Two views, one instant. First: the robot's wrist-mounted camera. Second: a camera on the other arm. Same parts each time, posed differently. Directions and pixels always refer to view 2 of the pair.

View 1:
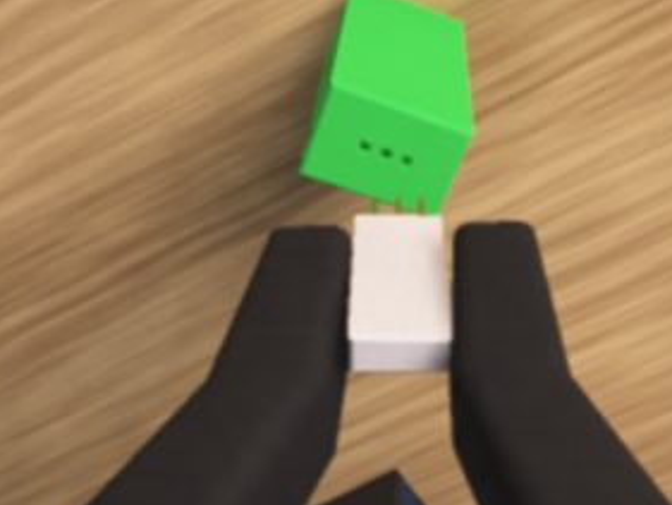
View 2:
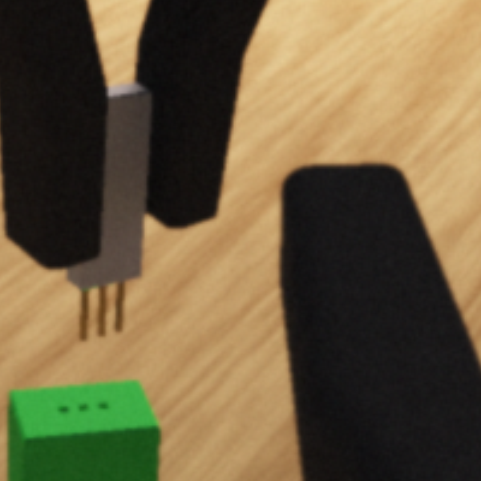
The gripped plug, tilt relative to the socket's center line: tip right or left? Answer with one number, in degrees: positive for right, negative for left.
-1
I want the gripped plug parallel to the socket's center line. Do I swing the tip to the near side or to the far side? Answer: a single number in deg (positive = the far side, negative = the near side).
+2
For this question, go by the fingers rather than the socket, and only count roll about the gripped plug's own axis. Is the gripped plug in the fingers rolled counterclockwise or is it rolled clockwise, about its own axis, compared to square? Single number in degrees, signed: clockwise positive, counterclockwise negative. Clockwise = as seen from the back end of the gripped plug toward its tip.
+4
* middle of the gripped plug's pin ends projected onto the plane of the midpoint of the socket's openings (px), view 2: (98,407)
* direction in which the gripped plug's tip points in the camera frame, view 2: [-0.06, 0.91, 0.41]

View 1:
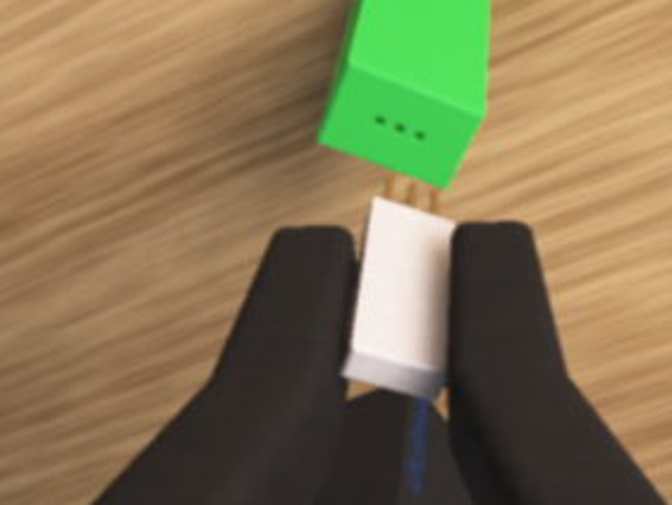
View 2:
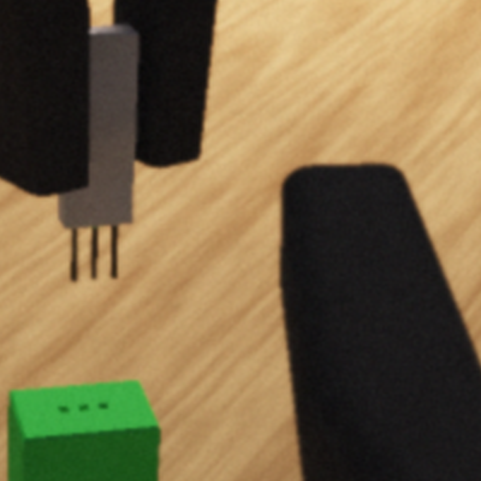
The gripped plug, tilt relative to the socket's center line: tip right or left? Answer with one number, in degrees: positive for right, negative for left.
+1
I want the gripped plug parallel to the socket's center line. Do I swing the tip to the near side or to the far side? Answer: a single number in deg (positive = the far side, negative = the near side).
+3
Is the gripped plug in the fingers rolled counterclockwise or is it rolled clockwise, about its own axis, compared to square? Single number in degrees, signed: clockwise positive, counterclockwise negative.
+22
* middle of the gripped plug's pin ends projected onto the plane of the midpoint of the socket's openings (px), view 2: (90,392)
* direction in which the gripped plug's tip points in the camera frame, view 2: [-0.04, 0.92, 0.39]

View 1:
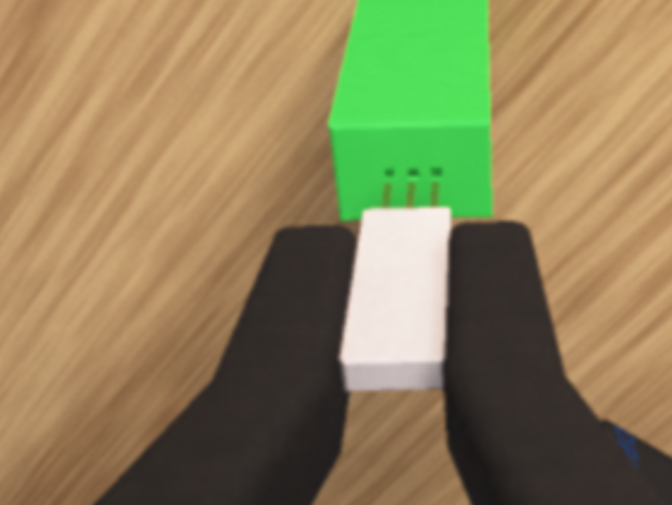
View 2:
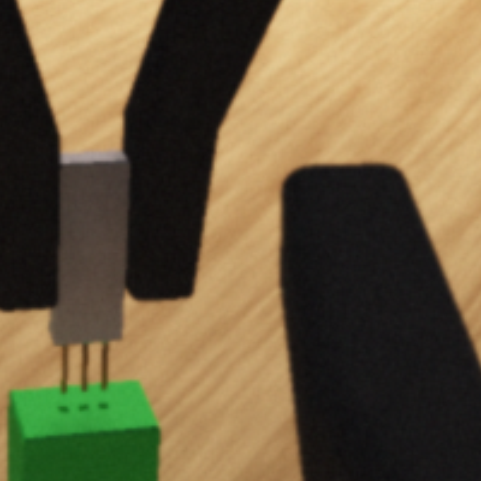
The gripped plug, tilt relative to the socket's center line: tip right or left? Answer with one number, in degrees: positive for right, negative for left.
0
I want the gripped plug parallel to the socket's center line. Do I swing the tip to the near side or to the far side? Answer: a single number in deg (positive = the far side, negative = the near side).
0
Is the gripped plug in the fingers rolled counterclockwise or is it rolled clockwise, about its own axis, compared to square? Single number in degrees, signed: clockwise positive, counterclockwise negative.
0
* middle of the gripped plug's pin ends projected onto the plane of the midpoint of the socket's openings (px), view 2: (83,407)
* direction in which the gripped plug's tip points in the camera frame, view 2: [-0.05, 0.90, 0.44]

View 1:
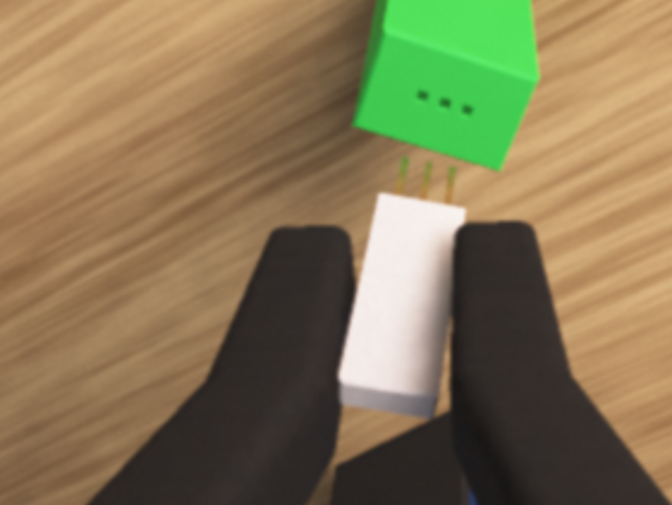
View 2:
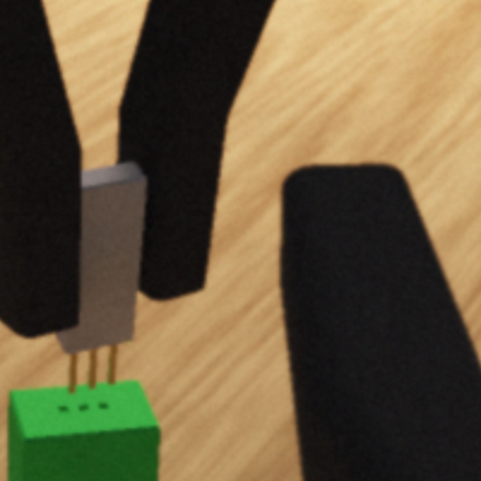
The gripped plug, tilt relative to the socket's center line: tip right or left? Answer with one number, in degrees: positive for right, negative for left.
-1
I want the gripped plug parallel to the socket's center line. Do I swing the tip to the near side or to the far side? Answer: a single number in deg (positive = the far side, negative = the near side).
-12
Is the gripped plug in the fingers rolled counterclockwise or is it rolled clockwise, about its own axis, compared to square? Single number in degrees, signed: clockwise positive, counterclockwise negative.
+11
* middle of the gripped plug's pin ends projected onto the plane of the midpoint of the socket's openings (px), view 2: (90,426)
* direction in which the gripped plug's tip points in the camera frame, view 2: [-0.08, 0.79, 0.61]

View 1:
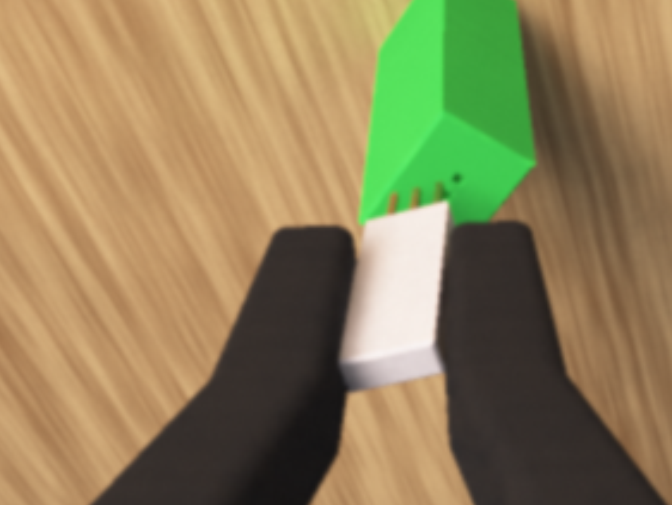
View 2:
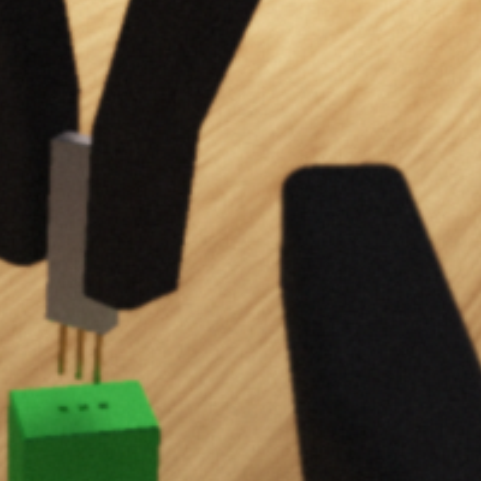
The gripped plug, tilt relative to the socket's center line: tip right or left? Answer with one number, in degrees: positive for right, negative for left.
-1
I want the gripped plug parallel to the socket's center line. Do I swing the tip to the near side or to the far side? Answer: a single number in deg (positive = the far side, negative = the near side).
+5
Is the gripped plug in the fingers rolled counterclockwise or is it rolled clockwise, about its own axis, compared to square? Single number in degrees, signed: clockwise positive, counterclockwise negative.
-15
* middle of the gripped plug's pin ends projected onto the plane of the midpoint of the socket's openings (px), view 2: (78,392)
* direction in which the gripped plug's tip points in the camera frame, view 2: [-0.07, 0.93, 0.36]
